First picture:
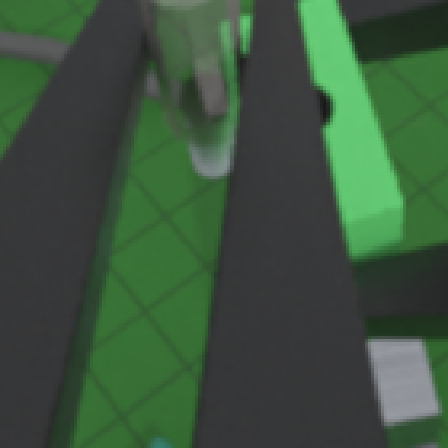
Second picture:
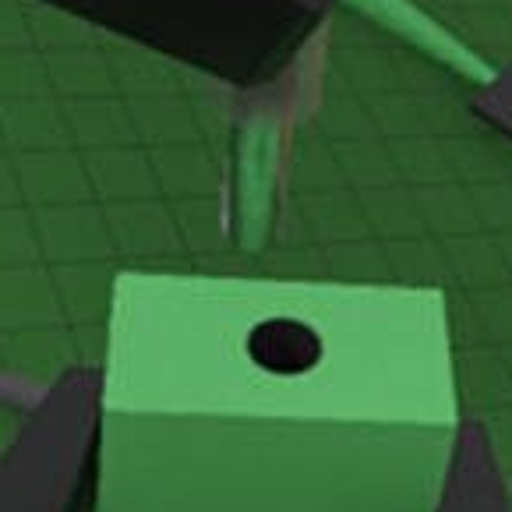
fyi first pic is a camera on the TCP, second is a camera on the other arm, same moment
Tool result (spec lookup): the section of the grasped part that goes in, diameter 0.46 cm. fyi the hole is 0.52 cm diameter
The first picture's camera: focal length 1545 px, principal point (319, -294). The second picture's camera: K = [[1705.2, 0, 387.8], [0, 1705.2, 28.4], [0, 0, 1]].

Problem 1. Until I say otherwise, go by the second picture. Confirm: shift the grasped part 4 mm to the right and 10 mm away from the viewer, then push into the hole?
No. That move goes the wrong way. Move the grasped part 4 mm to the right and 10 mm toward the viewer. Then slide it straight in.
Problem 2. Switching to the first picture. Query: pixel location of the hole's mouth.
(307, 108)
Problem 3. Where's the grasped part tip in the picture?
(214, 158)
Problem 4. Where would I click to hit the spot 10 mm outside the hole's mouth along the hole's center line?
(305, 69)
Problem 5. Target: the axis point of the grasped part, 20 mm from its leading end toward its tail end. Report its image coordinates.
(203, 84)
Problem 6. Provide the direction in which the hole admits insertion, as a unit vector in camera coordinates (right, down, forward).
[0.01, 0.60, 0.80]
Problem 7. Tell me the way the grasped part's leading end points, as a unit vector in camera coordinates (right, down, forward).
[0.00, 0.58, 0.81]
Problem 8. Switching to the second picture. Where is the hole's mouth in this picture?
(284, 345)
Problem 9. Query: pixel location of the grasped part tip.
(250, 236)
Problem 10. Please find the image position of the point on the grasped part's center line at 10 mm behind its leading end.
(259, 140)
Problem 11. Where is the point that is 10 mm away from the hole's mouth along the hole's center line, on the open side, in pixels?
(298, 248)
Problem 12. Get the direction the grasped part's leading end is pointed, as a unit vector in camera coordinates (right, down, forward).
[-0.11, 0.79, 0.61]
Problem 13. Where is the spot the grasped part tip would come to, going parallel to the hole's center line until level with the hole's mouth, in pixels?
(250, 240)
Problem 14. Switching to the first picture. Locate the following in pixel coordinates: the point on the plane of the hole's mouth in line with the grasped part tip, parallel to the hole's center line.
(214, 160)
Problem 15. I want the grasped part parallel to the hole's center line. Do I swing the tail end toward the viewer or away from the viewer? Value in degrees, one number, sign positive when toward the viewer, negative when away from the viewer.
-1
